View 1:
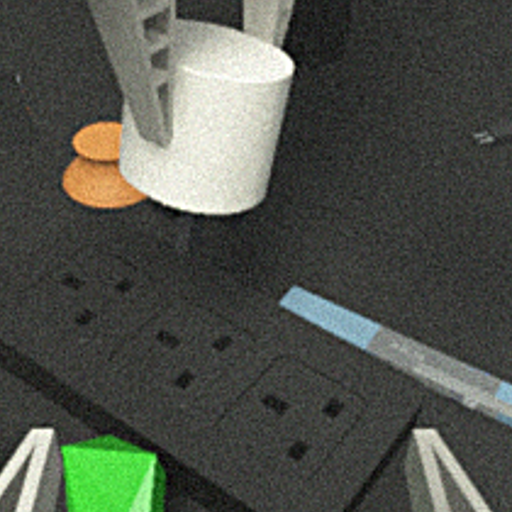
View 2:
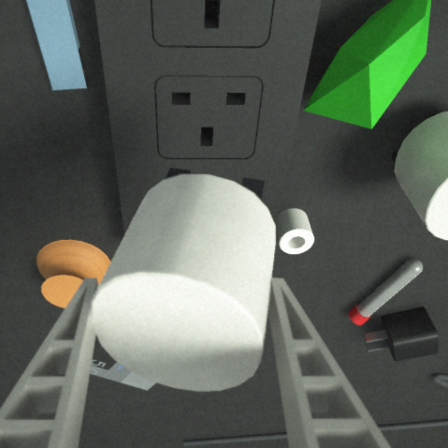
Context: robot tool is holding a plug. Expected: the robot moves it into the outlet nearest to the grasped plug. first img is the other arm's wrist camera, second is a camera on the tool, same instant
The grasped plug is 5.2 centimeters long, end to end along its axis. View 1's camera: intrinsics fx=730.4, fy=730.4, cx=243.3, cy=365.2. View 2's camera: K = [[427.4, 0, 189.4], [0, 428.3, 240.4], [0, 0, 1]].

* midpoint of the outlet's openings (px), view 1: (183, 348)
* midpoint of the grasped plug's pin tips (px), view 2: (214, 204)
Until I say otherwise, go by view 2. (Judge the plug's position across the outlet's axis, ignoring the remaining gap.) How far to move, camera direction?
2 mm away from the camera.
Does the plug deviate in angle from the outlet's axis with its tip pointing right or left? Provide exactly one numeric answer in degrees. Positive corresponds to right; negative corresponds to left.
13
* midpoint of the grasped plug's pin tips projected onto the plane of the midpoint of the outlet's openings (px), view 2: (207, 115)
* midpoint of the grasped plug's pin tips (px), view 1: (185, 224)
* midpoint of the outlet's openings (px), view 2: (207, 120)
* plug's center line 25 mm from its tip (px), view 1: (197, 146)
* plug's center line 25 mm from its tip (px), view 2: (198, 258)
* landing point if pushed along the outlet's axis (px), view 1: (188, 351)
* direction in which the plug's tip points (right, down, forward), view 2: [0.22, -0.66, 0.72]
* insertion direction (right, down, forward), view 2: [-0.01, -0.69, 0.73]
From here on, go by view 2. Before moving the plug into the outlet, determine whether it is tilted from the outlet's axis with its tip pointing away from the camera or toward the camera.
away
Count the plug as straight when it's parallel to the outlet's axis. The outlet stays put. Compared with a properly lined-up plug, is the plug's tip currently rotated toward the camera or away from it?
The tip is rotated 3° away from the camera.
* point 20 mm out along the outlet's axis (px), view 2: (209, 145)
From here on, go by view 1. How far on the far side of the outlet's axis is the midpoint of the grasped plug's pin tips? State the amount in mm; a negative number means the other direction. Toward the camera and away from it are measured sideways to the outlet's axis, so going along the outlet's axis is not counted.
-2
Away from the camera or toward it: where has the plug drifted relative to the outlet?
Toward it
